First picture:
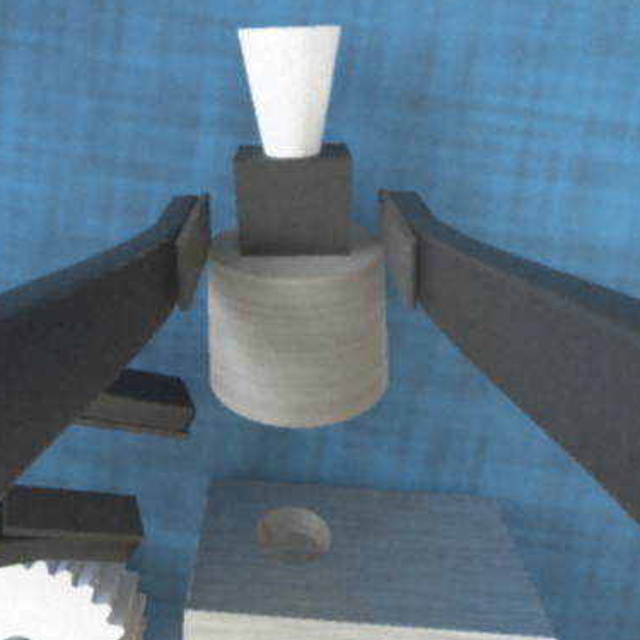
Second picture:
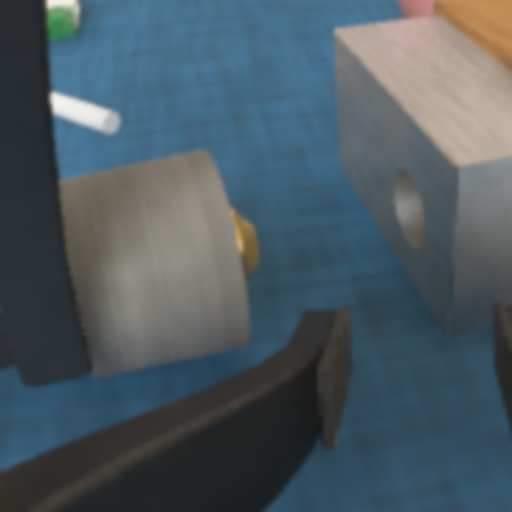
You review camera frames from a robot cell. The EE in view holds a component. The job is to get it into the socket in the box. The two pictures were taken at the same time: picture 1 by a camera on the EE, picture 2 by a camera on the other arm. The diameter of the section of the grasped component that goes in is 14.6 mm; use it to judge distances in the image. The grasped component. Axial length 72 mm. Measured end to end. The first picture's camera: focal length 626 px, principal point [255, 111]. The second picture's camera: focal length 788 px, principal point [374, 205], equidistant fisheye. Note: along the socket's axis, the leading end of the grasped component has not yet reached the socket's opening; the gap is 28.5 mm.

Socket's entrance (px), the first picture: [293, 534]
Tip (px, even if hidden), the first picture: [298, 398]
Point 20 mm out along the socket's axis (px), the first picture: [297, 439]
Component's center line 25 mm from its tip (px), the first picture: [295, 277]
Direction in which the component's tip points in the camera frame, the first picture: [0.03, 0.99, 0.14]
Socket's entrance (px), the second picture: [409, 209]
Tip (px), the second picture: [254, 242]
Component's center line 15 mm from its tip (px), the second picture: [168, 260]
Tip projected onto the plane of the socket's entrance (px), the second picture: [409, 209]
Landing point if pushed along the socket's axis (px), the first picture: [292, 533]
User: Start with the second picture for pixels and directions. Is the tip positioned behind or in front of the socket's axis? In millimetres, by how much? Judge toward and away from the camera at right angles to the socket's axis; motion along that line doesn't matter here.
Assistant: 0.0 mm
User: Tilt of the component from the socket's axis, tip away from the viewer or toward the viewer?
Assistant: Away
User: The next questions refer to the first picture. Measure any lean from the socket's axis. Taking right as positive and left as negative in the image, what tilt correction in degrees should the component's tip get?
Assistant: -4°
